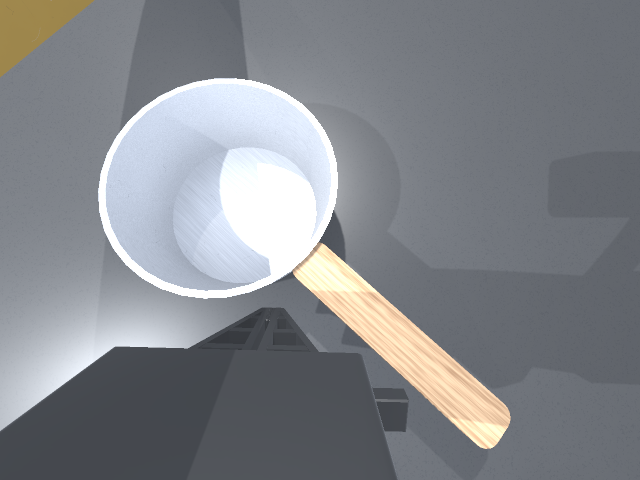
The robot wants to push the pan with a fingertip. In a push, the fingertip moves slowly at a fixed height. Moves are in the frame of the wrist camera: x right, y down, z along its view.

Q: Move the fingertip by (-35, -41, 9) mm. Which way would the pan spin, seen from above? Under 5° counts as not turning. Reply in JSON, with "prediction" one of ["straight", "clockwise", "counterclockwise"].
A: {"prediction": "clockwise"}

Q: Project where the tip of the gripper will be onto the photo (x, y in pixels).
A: (214, 243)

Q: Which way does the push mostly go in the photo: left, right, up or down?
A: up
